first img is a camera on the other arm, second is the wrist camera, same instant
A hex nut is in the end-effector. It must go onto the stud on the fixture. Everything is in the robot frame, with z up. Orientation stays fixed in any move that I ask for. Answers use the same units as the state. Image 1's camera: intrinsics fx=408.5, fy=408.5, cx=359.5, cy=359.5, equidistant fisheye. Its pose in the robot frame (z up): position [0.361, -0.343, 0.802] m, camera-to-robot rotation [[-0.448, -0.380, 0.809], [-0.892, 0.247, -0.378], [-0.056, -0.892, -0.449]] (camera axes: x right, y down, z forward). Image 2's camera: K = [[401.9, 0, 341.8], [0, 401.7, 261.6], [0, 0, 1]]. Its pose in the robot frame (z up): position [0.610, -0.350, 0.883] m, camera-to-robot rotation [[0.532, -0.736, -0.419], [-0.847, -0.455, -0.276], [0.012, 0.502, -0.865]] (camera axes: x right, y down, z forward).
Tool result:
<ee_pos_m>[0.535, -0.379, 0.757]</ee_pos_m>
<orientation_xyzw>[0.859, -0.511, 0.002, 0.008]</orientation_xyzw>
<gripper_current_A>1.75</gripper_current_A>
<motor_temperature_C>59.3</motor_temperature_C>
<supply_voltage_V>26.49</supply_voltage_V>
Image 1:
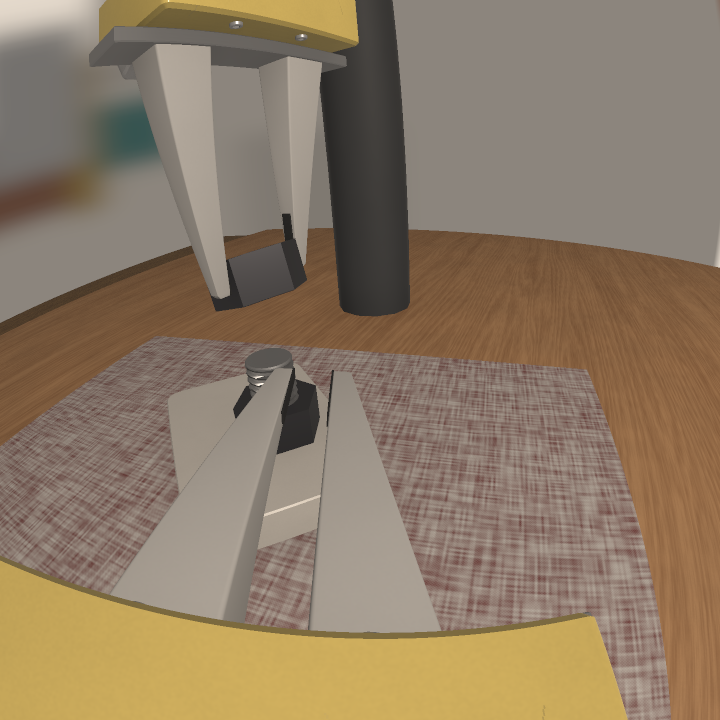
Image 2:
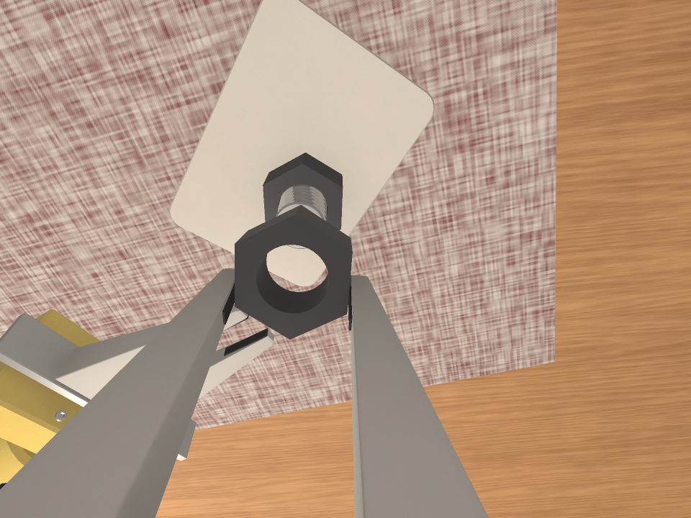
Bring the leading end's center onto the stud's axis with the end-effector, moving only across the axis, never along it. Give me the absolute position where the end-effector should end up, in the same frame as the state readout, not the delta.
[0.534, -0.377, 0.757]
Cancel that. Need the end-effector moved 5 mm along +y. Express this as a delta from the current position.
[0.000, 0.005, 0.000]
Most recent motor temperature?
59.3 C
